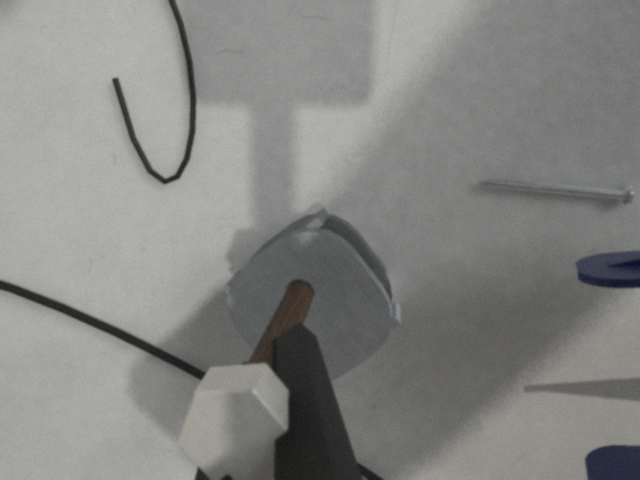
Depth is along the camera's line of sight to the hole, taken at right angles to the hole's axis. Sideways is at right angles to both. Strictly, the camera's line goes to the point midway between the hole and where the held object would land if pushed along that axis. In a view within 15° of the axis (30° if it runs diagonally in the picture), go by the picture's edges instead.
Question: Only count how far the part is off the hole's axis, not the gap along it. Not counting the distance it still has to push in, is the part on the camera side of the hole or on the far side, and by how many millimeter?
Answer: On the camera side, 5.7 mm.
